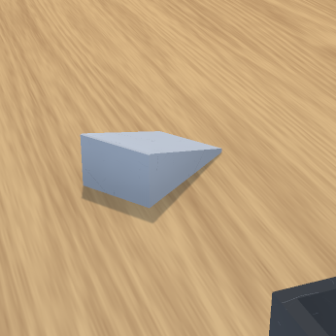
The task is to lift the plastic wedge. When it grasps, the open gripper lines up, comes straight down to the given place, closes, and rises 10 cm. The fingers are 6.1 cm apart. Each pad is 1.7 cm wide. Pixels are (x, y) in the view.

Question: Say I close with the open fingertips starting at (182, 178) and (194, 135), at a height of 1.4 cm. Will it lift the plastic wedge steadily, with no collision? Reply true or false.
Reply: false
